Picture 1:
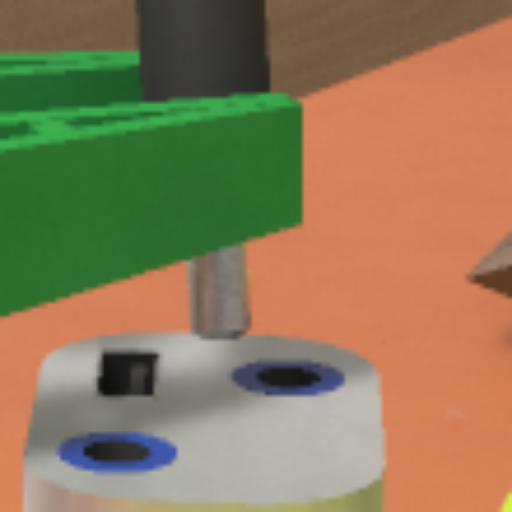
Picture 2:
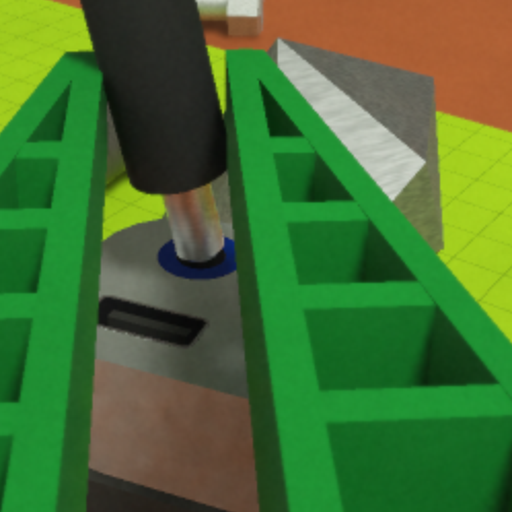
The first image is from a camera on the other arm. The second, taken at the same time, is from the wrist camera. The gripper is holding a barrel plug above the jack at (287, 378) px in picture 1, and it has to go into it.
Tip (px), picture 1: (221, 337)
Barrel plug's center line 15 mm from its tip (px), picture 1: (210, 171)
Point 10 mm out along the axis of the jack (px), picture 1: (291, 272)
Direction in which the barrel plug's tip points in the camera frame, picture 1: [0.07, 0.98, 0.16]
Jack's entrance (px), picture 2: (201, 256)
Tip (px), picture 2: (202, 252)
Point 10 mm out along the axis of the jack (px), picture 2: (200, 181)
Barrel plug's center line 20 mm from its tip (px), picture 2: (161, 93)
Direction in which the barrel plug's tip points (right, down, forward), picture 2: [0.19, 0.89, 0.42]
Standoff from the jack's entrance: 4.6 mm
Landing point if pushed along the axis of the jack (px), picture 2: (202, 287)
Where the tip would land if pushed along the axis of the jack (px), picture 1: (219, 386)

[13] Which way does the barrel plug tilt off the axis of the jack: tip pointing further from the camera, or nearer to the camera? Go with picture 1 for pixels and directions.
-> Nearer

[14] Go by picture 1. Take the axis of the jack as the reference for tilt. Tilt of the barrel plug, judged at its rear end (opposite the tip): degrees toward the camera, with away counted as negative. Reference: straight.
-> -10.9°

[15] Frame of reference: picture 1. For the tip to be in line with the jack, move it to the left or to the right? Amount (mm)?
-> 6.1 mm right

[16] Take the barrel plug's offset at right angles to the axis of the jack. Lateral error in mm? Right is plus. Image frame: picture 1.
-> -6.1 mm

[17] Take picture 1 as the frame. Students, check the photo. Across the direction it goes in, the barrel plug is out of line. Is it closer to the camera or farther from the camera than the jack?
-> Closer

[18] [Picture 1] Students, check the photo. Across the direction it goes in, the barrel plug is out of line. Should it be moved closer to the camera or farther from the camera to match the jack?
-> Farther

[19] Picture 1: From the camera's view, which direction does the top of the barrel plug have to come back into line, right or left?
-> Right

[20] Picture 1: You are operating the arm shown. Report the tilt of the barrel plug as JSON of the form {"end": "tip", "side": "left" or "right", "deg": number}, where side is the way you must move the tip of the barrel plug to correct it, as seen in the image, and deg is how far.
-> {"end": "tip", "side": "left", "deg": 5.2}

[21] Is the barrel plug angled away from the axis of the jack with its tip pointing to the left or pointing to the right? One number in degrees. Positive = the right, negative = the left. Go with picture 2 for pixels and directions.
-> 12.0

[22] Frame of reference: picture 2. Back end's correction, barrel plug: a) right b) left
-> a
